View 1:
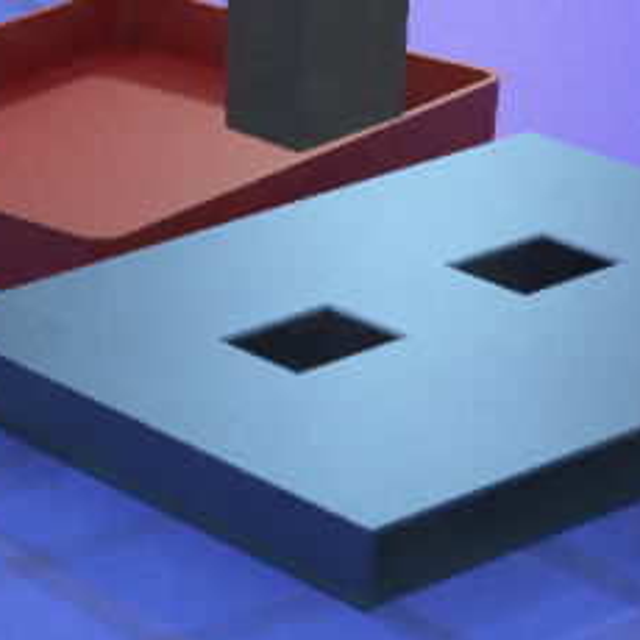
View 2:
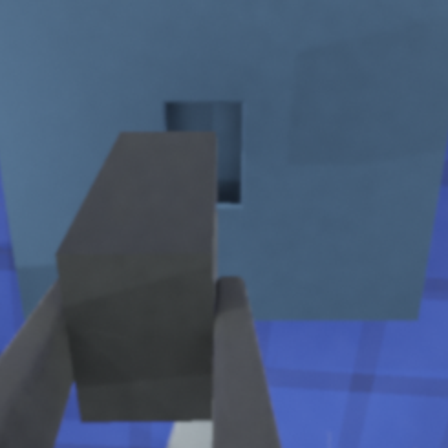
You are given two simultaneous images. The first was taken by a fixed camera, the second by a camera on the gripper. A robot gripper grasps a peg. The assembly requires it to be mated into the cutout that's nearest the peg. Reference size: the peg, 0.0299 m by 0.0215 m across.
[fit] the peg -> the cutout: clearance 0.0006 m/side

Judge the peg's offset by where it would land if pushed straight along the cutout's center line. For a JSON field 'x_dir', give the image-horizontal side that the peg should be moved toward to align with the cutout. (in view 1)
right

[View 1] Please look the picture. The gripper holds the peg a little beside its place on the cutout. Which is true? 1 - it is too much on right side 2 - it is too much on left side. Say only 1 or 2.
2

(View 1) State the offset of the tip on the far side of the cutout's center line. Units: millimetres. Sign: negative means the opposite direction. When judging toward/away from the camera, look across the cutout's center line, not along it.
+6

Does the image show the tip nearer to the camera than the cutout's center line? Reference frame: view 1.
No

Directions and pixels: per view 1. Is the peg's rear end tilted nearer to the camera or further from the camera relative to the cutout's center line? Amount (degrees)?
2° nearer

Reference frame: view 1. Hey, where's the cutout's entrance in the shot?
x=313, y=337

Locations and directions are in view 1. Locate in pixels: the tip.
x=313, y=121

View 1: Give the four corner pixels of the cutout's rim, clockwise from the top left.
x=222, y=339, x=328, y=304, x=404, y=335, x=298, y=372

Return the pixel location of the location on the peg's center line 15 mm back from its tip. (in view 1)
x=316, y=51

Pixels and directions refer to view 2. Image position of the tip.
x=171, y=194

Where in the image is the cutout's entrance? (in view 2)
x=204, y=156

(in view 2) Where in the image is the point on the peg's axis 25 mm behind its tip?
x=162, y=239

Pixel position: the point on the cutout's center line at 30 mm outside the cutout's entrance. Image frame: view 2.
x=201, y=186

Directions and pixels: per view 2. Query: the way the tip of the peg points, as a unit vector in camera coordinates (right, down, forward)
[-0.02, -0.48, 0.88]

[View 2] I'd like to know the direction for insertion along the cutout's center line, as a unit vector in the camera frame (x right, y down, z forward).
[-0.02, -0.44, 0.90]

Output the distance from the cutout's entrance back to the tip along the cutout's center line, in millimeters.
45

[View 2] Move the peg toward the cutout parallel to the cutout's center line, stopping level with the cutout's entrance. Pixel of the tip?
x=182, y=147

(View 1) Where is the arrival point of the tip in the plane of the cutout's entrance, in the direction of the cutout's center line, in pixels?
x=300, y=325
